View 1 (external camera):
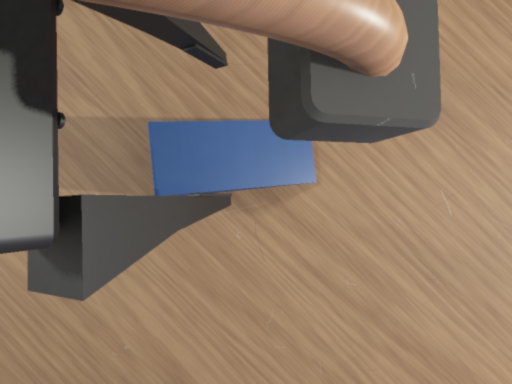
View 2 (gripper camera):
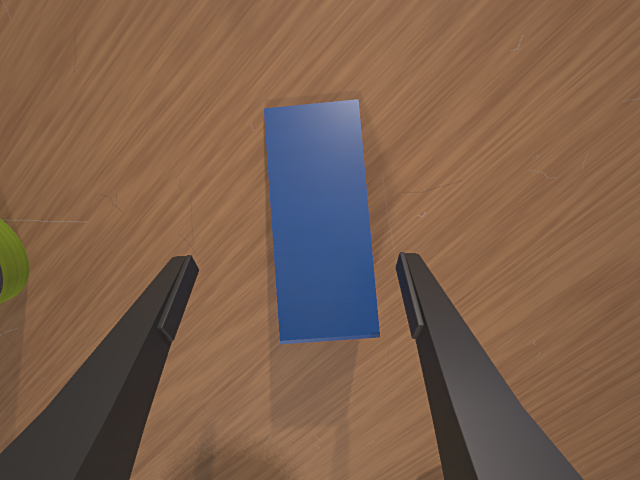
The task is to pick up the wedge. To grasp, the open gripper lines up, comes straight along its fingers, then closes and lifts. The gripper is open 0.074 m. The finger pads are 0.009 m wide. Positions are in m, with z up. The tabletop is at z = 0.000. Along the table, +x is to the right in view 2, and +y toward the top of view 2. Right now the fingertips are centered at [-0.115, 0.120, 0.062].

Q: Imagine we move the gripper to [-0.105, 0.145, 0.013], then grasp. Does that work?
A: Yes

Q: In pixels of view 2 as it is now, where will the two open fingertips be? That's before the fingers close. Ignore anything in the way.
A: [250, 182] and [396, 180]

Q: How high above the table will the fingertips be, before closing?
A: 0.013 m
